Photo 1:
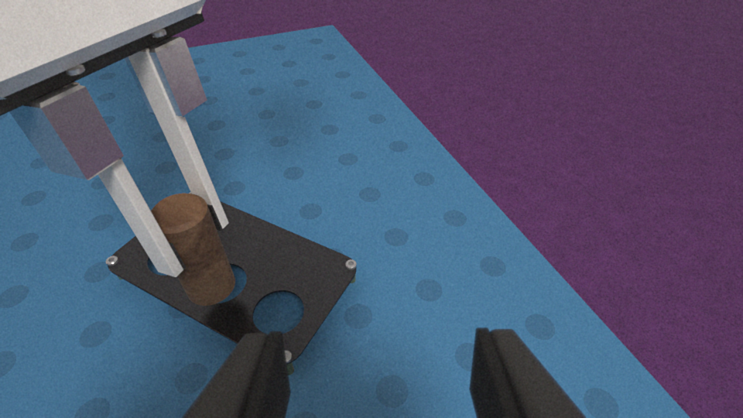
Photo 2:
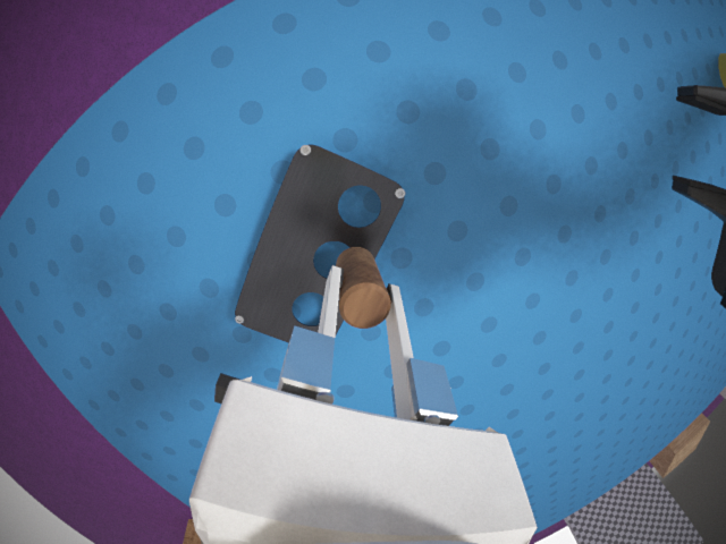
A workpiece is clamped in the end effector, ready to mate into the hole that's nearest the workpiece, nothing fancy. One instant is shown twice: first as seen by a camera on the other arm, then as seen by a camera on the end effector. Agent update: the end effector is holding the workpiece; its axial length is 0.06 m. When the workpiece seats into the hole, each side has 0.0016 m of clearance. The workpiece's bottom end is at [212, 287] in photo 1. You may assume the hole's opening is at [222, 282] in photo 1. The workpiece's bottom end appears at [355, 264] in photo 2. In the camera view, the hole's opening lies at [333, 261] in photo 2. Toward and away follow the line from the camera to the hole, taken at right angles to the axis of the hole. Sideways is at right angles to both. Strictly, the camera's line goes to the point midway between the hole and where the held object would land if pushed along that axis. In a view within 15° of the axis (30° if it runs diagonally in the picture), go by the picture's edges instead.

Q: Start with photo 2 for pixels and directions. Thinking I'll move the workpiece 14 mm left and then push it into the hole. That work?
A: Yes. It's already straight, so go ahead.

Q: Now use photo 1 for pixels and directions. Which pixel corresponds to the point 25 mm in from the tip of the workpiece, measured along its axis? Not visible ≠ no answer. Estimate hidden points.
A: [199, 258]

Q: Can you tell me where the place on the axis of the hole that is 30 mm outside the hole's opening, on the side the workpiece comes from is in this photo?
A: [208, 250]

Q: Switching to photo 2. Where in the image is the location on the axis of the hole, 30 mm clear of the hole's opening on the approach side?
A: [335, 278]

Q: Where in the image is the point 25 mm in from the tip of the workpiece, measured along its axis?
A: [359, 279]

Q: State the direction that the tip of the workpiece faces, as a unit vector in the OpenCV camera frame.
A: [-0.10, -0.37, 0.92]

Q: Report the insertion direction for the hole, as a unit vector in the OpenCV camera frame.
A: [-0.10, -0.37, 0.92]

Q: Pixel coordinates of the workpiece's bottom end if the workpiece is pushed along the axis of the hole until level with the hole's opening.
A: [353, 257]

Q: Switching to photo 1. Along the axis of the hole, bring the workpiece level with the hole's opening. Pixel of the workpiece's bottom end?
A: [219, 302]

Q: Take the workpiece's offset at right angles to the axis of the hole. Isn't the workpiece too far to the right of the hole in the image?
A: No
